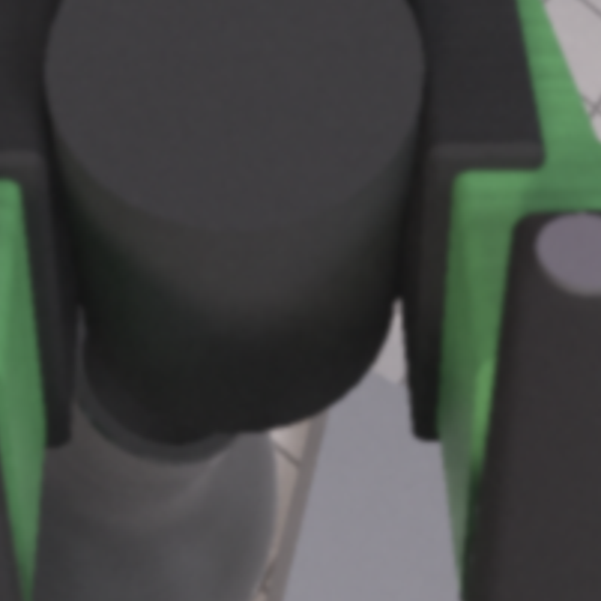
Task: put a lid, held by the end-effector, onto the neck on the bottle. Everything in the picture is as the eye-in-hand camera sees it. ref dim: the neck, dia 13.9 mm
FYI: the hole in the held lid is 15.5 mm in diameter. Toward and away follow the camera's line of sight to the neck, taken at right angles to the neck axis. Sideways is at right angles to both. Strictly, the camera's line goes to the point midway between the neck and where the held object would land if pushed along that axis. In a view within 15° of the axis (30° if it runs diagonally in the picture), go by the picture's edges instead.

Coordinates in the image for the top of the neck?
[165, 360]
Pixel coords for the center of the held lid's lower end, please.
[238, 284]
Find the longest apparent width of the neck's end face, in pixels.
215
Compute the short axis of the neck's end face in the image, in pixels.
185
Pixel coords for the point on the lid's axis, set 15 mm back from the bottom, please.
[235, 161]
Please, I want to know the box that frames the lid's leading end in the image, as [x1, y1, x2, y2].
[80, 146, 397, 436]
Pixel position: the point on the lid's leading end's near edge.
[144, 407]
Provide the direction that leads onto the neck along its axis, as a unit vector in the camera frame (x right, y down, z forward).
[-0.35, 0.55, 0.76]
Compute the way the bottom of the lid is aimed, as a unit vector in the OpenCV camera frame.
[0.03, 0.60, 0.80]
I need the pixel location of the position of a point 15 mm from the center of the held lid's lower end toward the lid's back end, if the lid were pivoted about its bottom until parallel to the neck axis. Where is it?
[338, 171]
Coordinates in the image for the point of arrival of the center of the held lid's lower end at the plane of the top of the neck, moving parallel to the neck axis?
[163, 368]
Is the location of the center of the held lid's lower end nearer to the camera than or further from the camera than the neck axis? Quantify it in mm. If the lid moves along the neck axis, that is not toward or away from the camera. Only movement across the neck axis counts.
1 mm nearer
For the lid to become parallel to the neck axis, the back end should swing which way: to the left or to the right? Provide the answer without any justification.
Right
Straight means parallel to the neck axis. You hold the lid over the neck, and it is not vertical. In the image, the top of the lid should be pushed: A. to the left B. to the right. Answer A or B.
B
